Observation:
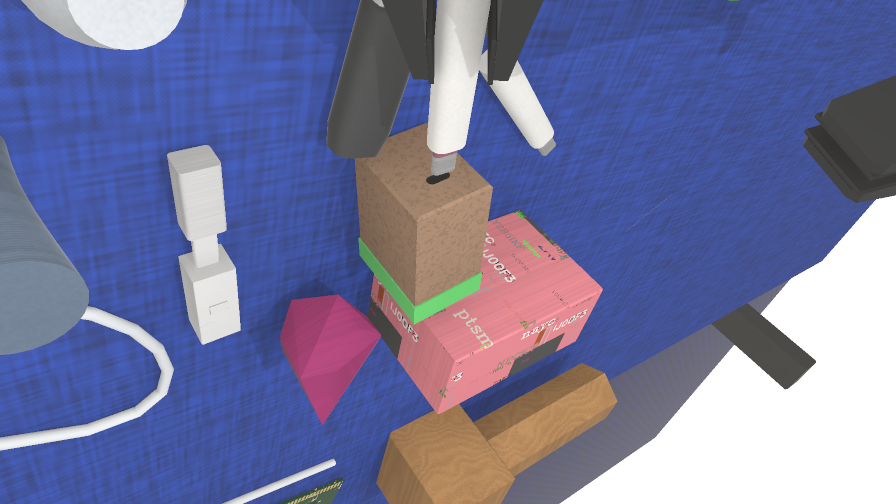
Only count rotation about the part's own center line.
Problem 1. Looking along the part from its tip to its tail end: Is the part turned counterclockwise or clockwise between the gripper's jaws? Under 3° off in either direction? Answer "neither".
Clockwise
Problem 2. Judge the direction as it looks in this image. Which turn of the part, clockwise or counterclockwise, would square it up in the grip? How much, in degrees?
Clockwise, 29°
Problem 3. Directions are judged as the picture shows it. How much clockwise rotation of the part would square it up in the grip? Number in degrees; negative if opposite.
29
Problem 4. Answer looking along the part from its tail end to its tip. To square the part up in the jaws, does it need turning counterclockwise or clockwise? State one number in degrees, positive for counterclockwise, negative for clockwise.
-29
